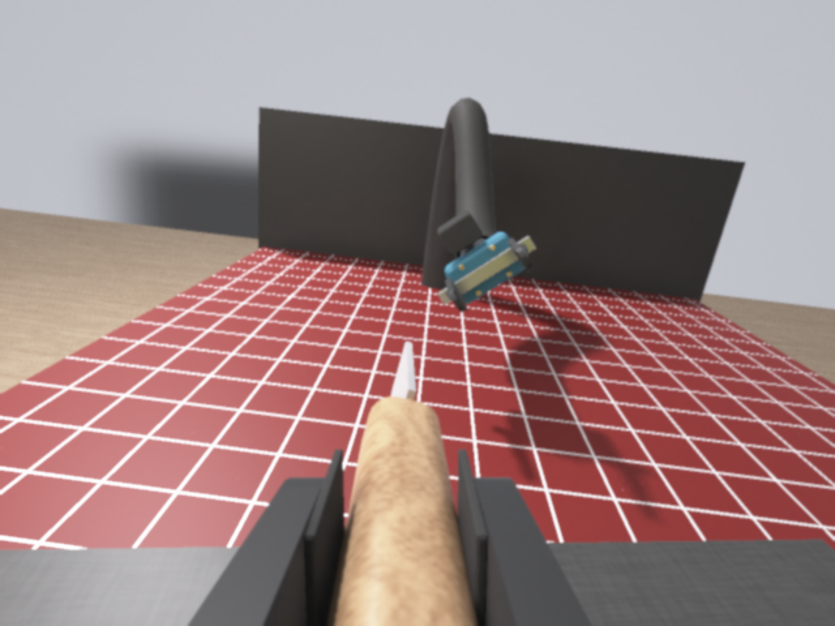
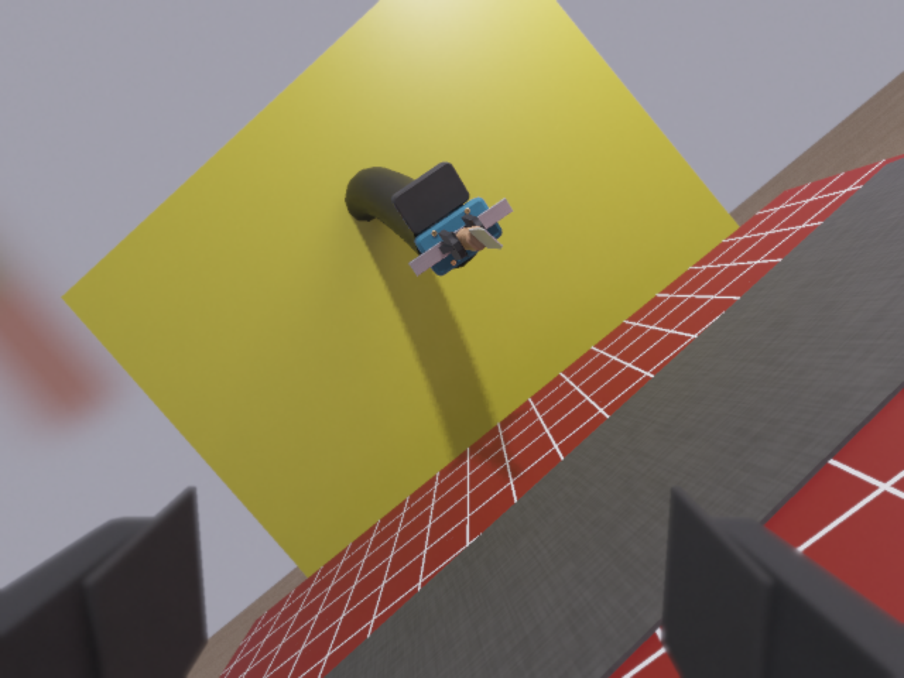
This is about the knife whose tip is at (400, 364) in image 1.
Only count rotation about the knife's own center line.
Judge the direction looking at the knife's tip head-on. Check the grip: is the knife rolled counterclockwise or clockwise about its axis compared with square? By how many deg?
Counterclockwise, 15.4 degrees
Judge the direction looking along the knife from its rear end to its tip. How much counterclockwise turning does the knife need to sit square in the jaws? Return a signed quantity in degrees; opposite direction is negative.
15.4
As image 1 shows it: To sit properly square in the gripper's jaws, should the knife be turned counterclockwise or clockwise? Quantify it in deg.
Counterclockwise, 15.4 degrees
